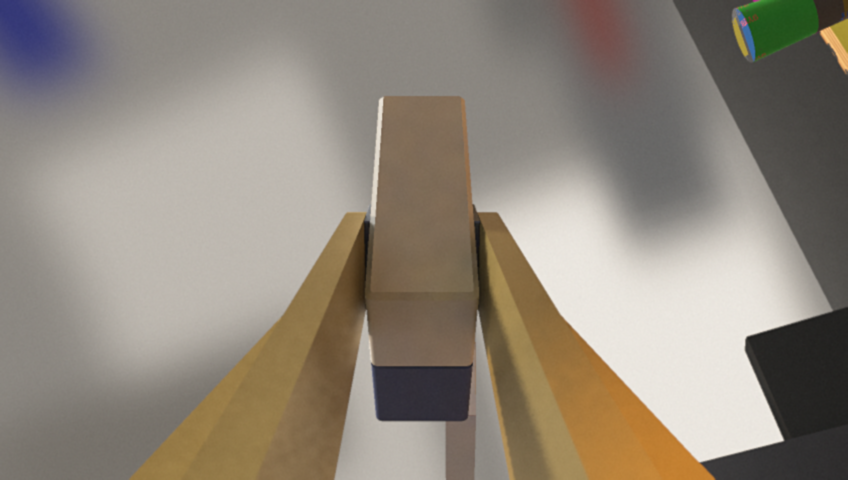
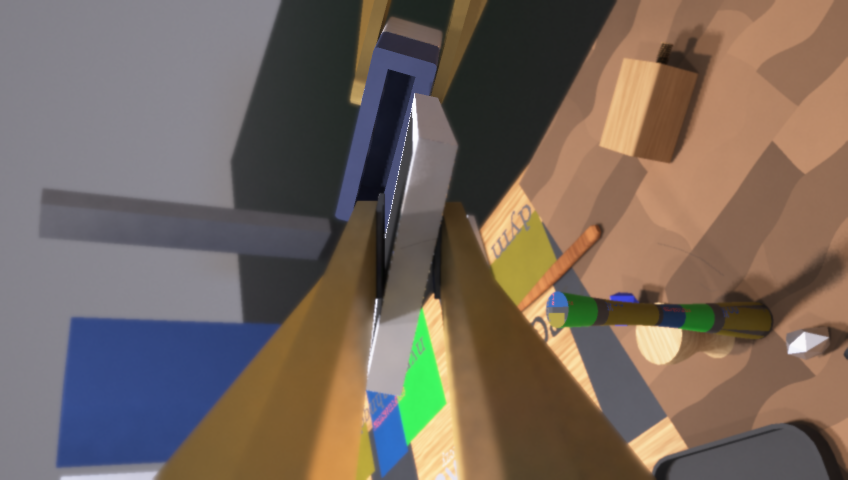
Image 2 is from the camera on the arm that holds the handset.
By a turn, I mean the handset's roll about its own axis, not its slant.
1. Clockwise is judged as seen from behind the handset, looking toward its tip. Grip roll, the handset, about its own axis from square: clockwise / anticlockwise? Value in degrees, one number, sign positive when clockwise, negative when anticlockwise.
11
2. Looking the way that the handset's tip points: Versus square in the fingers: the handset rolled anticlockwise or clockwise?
Clockwise
